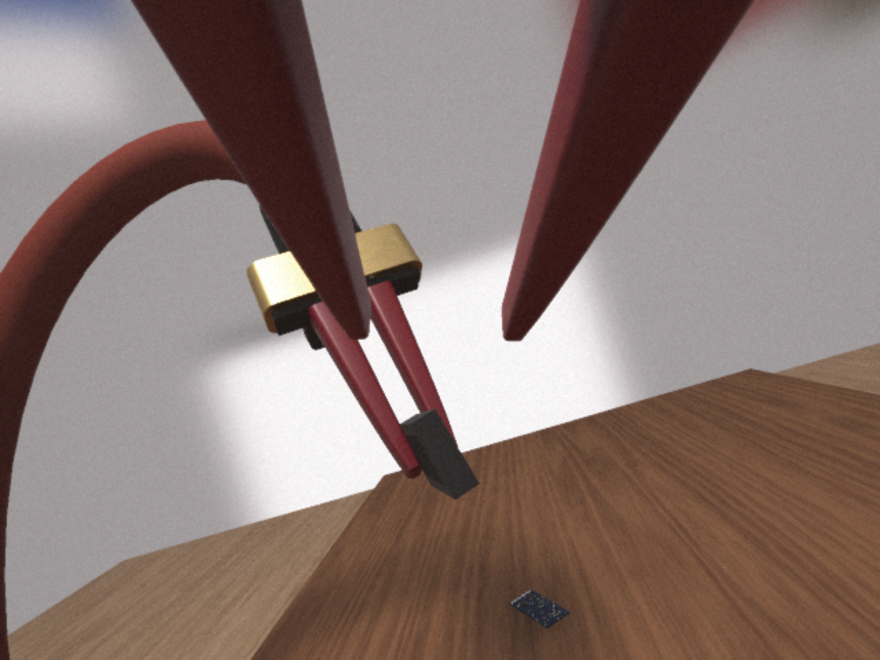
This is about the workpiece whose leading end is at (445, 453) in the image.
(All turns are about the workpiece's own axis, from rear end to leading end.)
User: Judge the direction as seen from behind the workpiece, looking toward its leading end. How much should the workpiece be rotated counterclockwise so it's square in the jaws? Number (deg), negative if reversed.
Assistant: 8
